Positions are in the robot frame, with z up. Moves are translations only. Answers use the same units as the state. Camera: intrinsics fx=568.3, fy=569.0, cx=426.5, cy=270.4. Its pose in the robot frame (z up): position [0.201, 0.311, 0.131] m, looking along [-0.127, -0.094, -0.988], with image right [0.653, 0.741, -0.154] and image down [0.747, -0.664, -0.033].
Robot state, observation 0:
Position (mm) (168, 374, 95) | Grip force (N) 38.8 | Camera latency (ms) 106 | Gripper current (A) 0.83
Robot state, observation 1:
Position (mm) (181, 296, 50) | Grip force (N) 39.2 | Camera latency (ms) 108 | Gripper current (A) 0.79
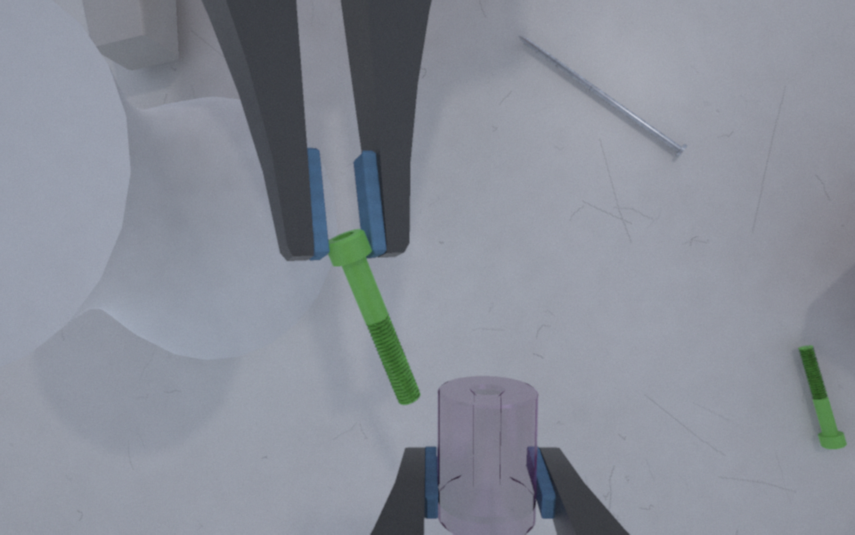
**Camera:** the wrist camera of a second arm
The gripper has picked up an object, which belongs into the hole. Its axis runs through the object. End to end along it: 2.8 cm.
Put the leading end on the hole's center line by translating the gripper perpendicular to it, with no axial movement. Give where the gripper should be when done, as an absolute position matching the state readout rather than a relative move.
(188, 306, 41)
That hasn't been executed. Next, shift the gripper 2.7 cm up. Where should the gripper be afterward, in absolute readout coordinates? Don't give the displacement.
(181, 296, 77)
